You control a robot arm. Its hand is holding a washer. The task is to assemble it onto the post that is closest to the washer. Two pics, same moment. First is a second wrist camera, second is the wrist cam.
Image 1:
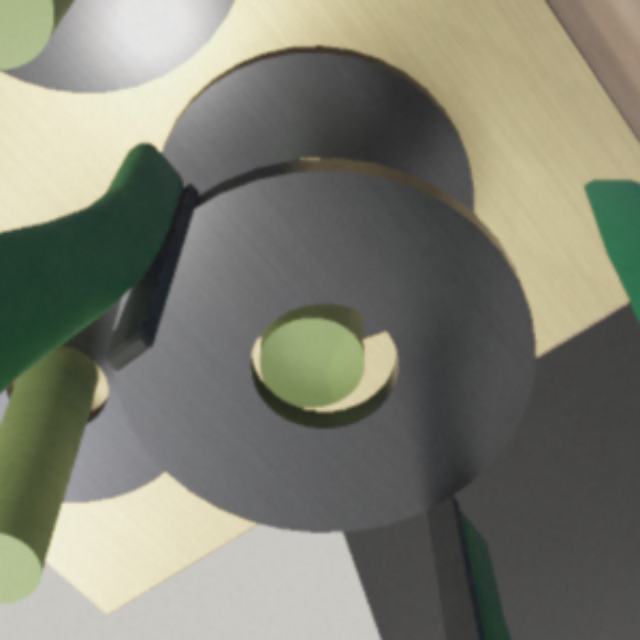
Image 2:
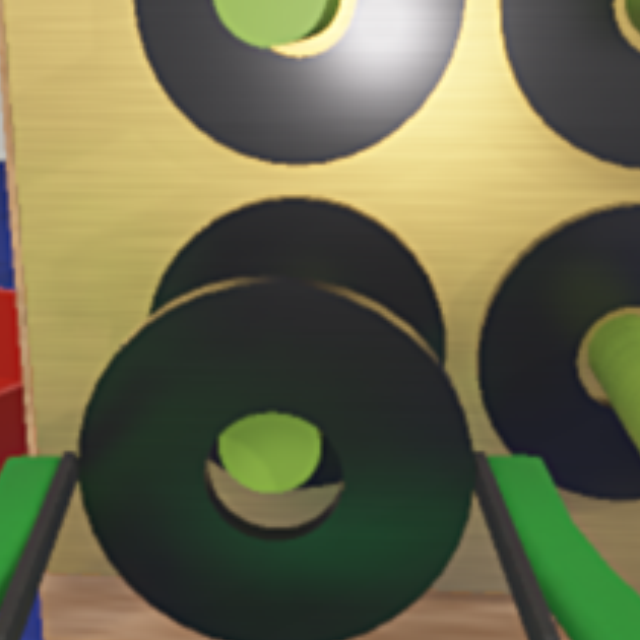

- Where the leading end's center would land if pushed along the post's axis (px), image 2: (276, 464)
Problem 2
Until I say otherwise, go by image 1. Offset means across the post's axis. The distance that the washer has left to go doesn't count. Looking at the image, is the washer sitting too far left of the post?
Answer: No
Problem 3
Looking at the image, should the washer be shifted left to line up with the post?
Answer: Yes
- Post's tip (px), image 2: (269, 446)
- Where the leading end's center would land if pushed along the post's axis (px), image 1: (324, 348)
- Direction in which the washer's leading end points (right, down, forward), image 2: [0.08, -0.35, 0.93]
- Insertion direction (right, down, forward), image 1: [0.00, -0.51, 0.86]
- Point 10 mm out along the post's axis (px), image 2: (261, 474)
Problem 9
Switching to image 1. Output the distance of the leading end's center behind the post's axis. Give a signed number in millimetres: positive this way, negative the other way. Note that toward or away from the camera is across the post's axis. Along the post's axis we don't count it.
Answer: -2
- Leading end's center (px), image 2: (275, 466)
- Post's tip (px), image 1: (312, 364)
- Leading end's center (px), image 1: (324, 350)
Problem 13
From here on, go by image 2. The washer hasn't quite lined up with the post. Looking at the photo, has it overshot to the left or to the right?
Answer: It has overshot to the right.
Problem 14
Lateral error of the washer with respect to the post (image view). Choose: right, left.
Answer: Right
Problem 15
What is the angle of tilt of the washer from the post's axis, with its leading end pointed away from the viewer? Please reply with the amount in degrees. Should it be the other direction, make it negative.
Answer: 0
